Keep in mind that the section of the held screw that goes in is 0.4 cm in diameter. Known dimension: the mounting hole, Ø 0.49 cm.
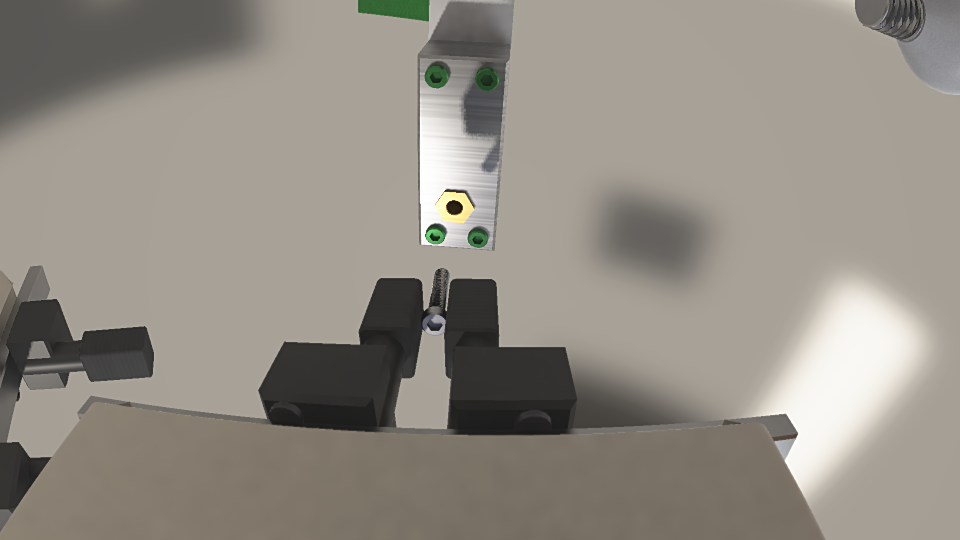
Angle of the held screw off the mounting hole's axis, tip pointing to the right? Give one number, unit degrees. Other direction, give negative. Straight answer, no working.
-1

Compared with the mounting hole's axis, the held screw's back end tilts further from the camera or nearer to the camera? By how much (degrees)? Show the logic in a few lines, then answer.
If it were straight, the held screw would be seen about 39° from end-on
It's seen about 28° from end-on
Its back end leans 39 - 28 = 11° nearer to the camera, so its tip points further from the camera
Answer: nearer, 11°

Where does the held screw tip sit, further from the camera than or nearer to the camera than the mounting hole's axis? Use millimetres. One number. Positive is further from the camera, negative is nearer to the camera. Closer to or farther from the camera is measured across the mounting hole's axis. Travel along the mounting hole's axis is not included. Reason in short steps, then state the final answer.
Tip at [442, 274], mounting hole at [454, 207]
Gap along the axis ≈ 28.4 mm
Pushed straight in, it lands at [454, 217]
Its miss has a component of 9.2 px further from the camera
Scale that way ≈ 2.81 px/mm
Offset = 9.2 / 2.81 = 3.3 mm
Answer: 3.3
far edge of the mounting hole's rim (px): [452, 214]
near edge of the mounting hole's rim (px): [455, 201]
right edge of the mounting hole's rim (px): [462, 209]
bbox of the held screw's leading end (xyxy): [434, 267, 449, 280]
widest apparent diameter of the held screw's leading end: 15 px
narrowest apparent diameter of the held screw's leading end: 13 px
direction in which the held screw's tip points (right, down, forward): [0.01, -0.46, 0.89]
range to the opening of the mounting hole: 15.4 cm
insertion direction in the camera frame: [0.07, -0.61, 0.79]
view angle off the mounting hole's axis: 31°
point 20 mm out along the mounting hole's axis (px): [446, 245]
